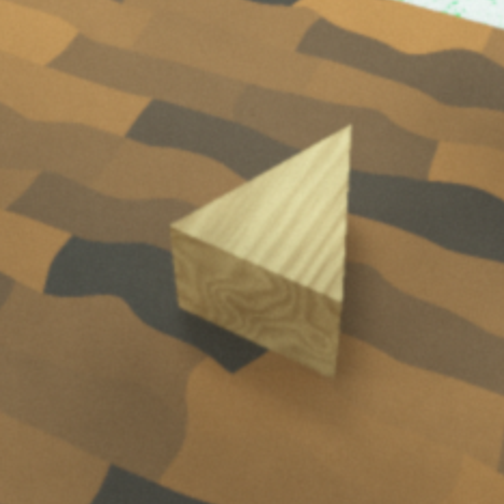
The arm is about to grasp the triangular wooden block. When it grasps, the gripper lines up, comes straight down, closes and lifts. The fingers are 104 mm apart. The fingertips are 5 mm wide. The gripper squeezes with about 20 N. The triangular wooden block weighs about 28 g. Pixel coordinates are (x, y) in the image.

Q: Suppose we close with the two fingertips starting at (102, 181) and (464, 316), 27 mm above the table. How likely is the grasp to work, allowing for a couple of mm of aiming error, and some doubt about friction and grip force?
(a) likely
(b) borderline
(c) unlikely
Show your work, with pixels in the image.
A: Way in: clear.
The fingers overlap it by 9 mm from their tips.
Width at the pads: 38 mm
Once gripped, the pads press on it about 25° from head-on.
Weight: about 28 g
Center of mass: (286, 256), 5 mm horizontally from the middle of where it's gripped
The pads can hold that.
Answer: a
